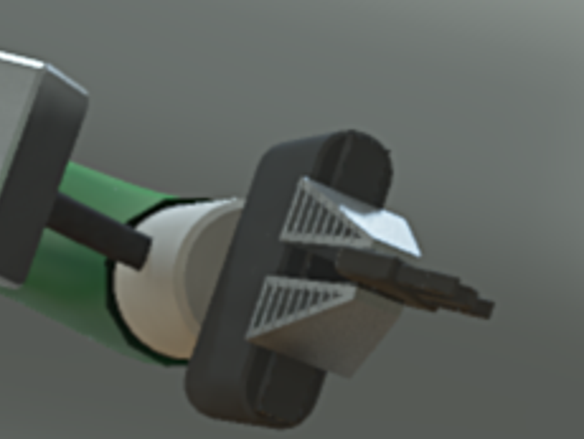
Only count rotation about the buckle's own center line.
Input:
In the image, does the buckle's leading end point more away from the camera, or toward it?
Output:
Toward
